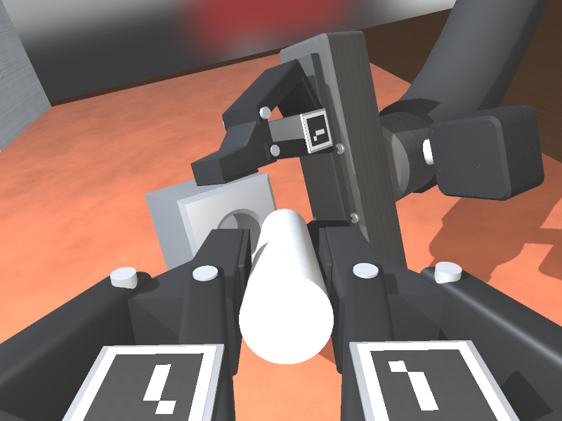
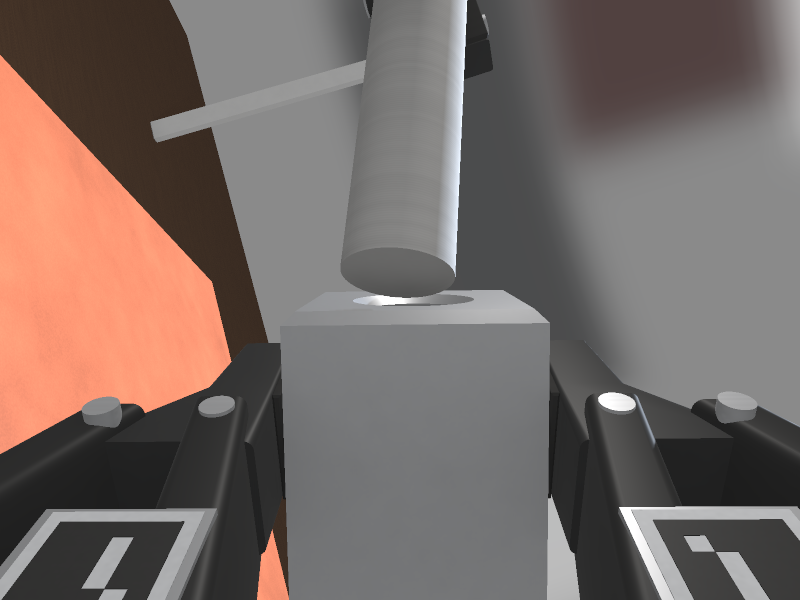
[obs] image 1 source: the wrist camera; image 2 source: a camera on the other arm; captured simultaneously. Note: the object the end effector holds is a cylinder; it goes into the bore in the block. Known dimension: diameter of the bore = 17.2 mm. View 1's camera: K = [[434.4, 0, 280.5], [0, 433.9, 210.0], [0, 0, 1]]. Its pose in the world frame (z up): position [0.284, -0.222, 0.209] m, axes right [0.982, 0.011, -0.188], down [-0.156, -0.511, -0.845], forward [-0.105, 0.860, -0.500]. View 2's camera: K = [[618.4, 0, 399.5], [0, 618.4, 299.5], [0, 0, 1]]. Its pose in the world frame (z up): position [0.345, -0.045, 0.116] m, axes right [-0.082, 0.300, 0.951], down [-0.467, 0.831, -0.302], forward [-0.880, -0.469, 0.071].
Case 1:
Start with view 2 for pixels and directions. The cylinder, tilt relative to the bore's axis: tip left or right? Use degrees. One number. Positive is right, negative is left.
-5
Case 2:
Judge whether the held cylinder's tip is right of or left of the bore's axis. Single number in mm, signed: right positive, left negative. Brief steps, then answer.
Tip at (397, 274), bore at (413, 299)
Gap along the axis ≈ 5.1 mm
Pushed straight in, it lands at (398, 309)
Its miss has a component of 15.4 px left
Scale that way ≈ 6.36 px/mm
Offset = 15.4 / 6.36 = 2.4 mm
So: -2.4
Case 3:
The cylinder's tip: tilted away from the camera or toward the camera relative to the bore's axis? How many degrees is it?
Toward, 29 deg
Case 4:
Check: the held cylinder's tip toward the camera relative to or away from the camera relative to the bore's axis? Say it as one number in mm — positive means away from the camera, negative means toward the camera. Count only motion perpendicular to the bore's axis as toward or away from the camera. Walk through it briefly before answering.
View 2: tip at (397, 274), bore at (413, 299)
View 1: tip at (284, 231), bore at (242, 237)
Let g be the gap along the axis, d the offset away from view 2's camera, and s the offset to the right in view 2
s ≈ -2.4 mm
In view 2 it looks 3.6 mm out along the axis: 0.99 g + 0.1 d = 3.6
In view 1 it looks 14.1 mm out along the axis: 0.42 g - 0.73 d - 0.54 s = 14.1
Solving: g = 5.1 mm, d = -14.6 mm
So: -14.6
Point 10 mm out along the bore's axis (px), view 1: (254, 240)
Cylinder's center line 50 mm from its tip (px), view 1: (285, 269)
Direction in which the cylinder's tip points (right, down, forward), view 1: [0.01, -0.14, 0.99]
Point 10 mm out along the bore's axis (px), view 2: (412, 239)
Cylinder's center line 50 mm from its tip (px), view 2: (419, 19)
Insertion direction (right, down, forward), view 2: [0.01, 0.99, 0.10]
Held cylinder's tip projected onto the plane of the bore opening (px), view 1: (278, 229)
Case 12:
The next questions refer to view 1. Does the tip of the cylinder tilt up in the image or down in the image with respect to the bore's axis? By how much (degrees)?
Up, 12 deg
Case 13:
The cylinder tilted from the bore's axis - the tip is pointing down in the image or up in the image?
Up
